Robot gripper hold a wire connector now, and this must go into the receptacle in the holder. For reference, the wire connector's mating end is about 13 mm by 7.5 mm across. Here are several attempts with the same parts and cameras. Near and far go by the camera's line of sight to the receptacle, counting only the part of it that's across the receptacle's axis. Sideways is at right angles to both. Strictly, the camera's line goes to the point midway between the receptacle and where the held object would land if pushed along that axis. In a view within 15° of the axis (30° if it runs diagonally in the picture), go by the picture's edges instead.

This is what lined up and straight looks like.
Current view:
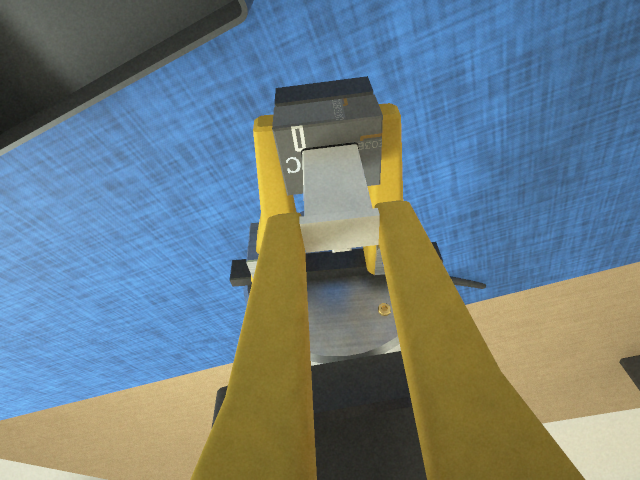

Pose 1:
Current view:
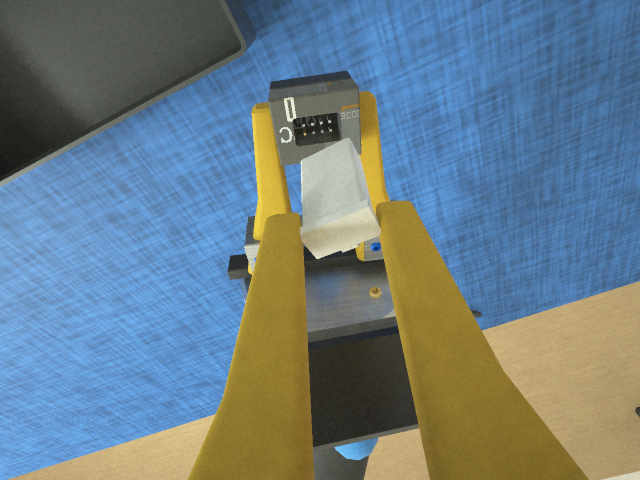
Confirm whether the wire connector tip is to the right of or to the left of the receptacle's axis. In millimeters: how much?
Right, 1.4 mm
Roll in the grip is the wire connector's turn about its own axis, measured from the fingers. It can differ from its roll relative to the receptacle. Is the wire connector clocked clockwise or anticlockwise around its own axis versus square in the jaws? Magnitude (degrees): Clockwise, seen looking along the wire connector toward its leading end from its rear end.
Anticlockwise, 22°
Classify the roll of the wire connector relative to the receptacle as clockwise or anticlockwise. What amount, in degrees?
Anticlockwise, 22°
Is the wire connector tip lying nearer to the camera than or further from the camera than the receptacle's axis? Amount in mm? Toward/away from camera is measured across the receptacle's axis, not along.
Further, 1.2 mm
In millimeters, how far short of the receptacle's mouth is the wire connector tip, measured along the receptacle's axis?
19.0 mm

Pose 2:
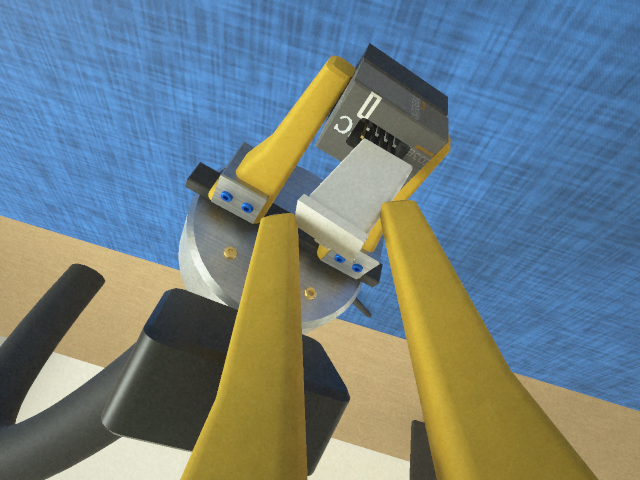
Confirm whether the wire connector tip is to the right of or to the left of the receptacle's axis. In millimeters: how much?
Right, 2.2 mm
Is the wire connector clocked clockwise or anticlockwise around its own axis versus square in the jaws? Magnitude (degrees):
Clockwise, 19°
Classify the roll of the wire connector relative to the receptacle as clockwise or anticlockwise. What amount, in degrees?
Anticlockwise, 14°
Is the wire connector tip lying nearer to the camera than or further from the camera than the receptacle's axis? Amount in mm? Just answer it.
Further, 2.2 mm
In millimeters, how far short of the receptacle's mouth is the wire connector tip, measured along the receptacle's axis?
3.5 mm

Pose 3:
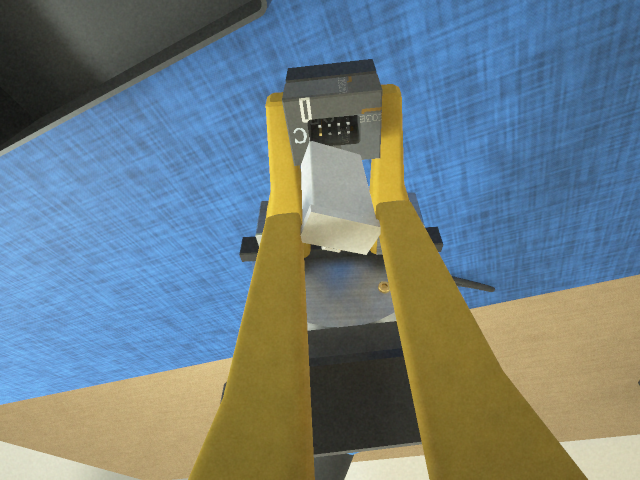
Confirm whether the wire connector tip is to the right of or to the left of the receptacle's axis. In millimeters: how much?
Left, 1.3 mm
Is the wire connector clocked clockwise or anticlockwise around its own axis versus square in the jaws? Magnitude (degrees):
Clockwise, 25°
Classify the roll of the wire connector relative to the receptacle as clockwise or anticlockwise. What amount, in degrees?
Clockwise, 25°
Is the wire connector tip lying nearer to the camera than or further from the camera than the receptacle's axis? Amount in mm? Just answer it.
Further, 0.9 mm
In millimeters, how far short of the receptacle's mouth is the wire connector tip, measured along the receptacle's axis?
12.0 mm

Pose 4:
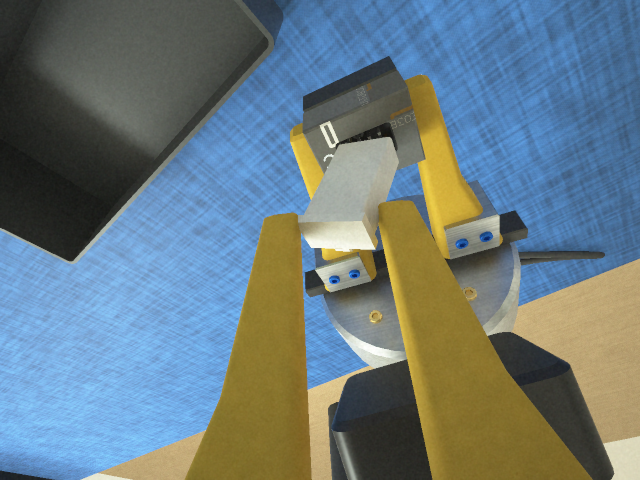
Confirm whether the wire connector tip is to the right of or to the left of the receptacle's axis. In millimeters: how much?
0.0 mm
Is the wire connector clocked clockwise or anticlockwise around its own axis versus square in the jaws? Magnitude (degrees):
Anticlockwise, 20°
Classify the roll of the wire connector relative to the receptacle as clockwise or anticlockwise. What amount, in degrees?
0°
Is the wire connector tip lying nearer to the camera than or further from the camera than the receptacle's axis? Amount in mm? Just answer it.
0.0 mm
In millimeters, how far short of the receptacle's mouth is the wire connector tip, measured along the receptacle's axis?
2.8 mm

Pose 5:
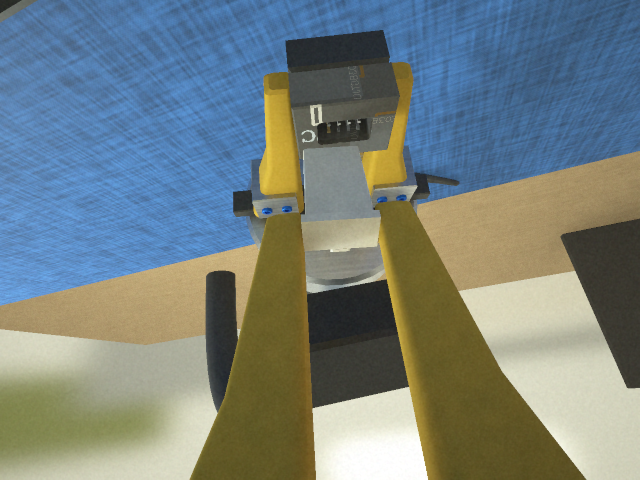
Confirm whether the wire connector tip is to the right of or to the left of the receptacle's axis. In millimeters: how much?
Left, 4.4 mm
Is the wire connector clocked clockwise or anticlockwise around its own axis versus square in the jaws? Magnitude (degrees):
Clockwise, 4°
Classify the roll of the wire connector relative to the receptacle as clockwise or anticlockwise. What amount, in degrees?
Clockwise, 2°
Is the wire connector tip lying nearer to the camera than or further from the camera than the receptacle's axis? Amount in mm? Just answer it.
Nearer, 0.7 mm
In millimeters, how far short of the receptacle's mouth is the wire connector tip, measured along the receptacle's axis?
8.2 mm

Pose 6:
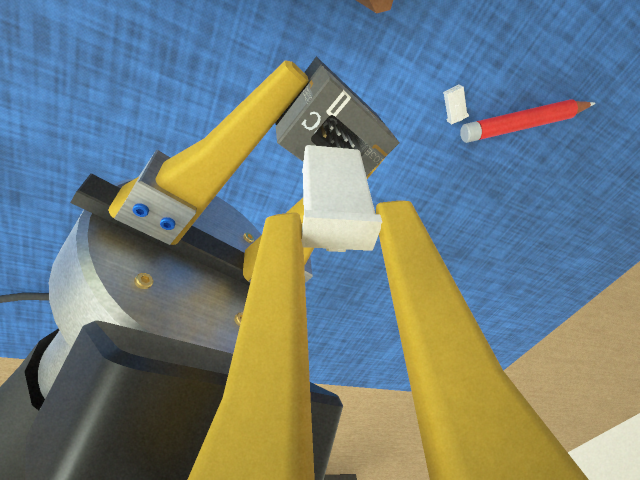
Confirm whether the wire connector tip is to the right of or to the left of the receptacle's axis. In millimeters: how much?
Left, 3.7 mm
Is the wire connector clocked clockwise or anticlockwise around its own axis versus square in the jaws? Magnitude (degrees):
Clockwise, 14°
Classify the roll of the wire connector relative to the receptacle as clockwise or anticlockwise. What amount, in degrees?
Anticlockwise, 34°
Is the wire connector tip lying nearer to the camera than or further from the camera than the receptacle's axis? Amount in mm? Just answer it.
Further, 0.8 mm
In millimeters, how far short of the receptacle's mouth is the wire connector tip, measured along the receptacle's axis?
4.6 mm

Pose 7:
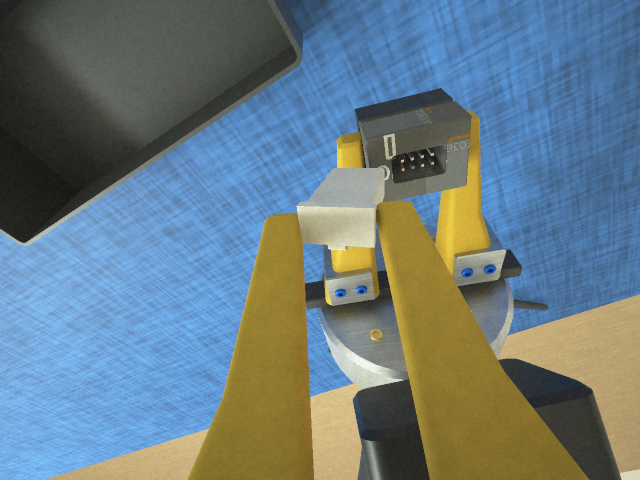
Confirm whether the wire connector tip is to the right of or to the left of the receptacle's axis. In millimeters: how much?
Left, 15.2 mm
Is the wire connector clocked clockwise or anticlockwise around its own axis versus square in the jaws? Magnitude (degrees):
Clockwise, 2°
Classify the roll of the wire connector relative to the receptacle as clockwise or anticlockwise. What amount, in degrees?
Clockwise, 6°
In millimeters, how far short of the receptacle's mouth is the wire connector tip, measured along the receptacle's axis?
2.5 mm
